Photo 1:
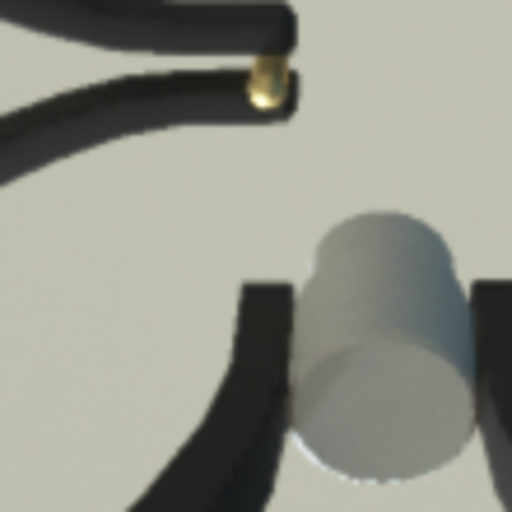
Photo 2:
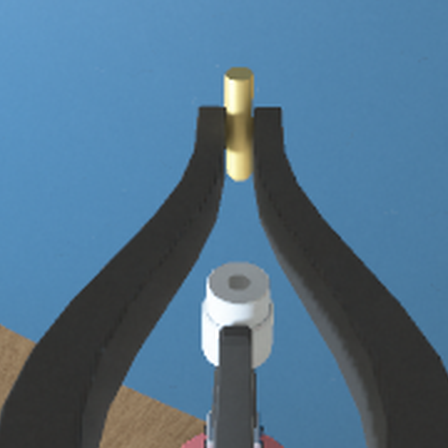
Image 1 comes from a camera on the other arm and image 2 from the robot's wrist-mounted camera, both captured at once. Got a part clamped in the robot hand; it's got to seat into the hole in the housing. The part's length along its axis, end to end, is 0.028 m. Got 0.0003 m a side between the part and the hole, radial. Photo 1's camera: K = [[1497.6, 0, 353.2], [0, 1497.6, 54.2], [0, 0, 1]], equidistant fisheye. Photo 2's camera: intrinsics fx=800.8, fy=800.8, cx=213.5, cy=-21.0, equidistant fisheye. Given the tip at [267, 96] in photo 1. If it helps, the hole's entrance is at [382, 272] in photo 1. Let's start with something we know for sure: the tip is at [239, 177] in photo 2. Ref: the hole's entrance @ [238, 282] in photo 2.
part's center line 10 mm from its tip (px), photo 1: [270, 70]
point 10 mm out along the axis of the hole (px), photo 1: [381, 231]
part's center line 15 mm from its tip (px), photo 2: [239, 125]
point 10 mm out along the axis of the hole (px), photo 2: [239, 257]
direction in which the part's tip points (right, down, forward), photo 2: [0.02, 0.91, 0.41]
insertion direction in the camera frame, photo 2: [0.00, 0.92, 0.40]
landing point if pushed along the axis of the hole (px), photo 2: [237, 327]
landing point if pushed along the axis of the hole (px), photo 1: [240, 274]
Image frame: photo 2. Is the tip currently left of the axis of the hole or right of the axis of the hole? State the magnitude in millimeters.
0.2 mm left
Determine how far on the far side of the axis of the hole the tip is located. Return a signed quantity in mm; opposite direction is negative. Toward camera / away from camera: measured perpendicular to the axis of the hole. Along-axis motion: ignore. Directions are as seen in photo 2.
-17.7
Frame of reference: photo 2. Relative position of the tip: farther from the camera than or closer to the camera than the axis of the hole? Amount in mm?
17.7 mm closer
